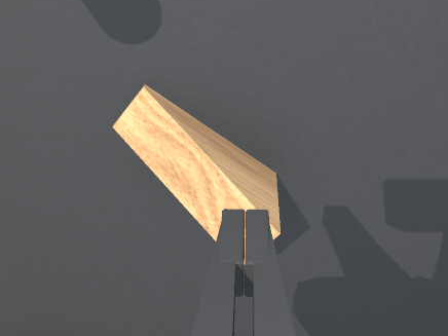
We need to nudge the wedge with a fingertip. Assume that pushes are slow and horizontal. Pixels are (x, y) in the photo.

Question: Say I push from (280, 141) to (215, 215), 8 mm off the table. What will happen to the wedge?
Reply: It slides, and turns clockwise by about 55° (seen from above).
